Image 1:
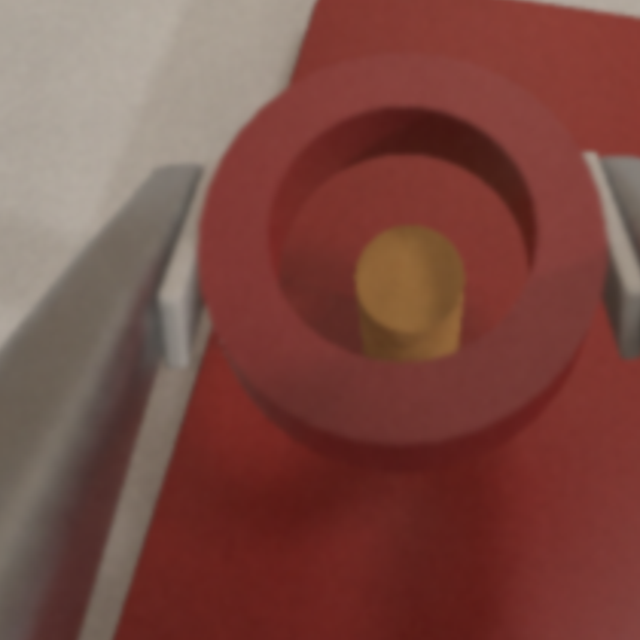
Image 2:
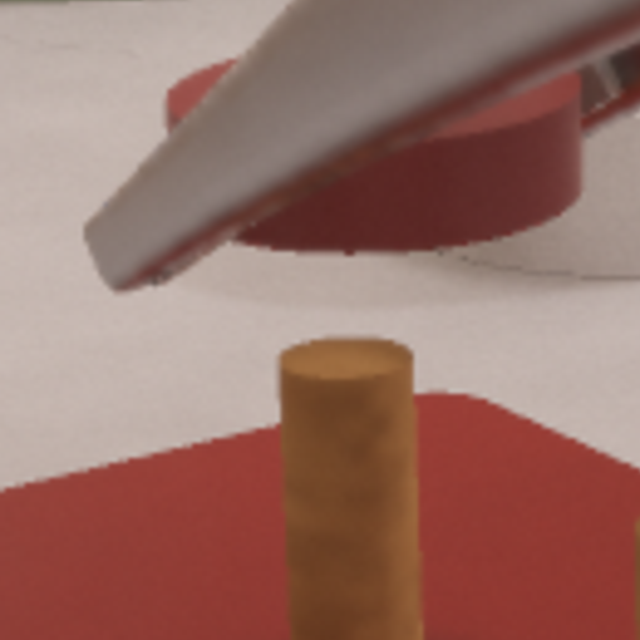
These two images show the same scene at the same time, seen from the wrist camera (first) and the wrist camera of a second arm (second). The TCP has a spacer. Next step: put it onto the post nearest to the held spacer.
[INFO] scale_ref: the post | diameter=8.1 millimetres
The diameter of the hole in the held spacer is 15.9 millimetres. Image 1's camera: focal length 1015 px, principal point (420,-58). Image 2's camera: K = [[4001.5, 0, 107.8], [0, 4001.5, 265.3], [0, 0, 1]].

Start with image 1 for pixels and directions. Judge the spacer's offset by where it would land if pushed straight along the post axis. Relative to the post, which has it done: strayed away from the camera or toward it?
toward
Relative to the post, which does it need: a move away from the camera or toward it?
away
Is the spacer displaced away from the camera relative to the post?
No
